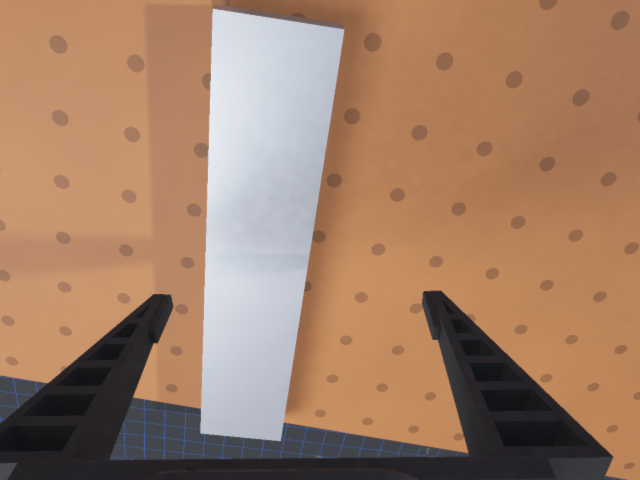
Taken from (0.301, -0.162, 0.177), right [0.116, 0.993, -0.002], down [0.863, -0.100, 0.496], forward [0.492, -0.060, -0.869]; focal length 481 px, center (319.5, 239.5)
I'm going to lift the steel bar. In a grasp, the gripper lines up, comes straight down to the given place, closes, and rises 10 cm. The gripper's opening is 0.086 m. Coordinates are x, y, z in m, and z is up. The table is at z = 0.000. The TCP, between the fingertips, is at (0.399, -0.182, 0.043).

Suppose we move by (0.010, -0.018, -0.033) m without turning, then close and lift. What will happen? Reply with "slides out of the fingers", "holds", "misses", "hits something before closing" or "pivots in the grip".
holds
